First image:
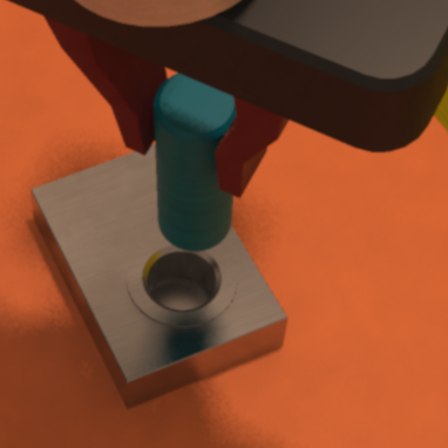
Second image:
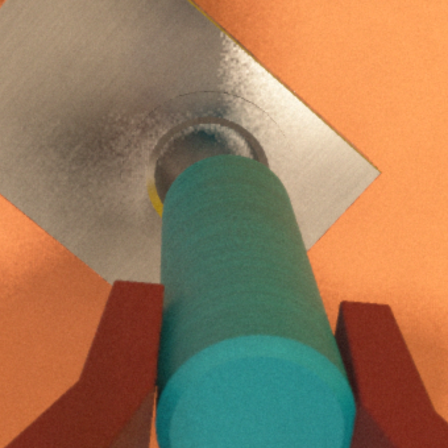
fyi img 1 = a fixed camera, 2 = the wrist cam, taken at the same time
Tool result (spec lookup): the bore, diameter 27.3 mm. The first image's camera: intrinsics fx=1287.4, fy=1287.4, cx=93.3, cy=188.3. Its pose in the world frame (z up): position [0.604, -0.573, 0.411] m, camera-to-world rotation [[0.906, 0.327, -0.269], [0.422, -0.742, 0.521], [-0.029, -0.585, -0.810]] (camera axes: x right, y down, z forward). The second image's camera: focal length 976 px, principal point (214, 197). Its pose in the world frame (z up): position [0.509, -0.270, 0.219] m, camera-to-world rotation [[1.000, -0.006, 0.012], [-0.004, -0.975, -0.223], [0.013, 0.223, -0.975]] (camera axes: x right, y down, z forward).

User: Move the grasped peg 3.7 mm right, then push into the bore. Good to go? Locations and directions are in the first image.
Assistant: No. That move goes the wrong way. Tilt the grasped peg's rear end 7 degrees farther from the camera, pivoting on its tip. Shift the grasped peg 3.7 mm left. Then slide it straight in.
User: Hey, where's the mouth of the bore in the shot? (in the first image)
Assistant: (181, 277)
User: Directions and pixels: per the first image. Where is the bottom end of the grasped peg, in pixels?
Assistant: (194, 220)
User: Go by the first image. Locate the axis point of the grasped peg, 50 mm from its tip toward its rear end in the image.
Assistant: (196, 152)
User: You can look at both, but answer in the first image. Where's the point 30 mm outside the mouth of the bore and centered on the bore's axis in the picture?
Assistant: (183, 235)
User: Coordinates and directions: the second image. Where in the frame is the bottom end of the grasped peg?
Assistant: (226, 212)
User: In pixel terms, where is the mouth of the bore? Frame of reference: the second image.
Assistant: (208, 178)
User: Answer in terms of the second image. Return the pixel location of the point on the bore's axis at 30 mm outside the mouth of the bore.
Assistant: (209, 206)
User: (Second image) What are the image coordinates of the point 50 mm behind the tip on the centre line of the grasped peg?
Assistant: (241, 322)
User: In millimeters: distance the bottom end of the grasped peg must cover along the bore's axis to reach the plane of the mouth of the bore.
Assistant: 40.5 mm
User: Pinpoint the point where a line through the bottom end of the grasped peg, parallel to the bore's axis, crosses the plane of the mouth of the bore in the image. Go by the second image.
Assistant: (222, 174)
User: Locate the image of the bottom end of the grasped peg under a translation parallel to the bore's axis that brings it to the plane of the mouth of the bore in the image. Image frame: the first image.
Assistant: (191, 278)
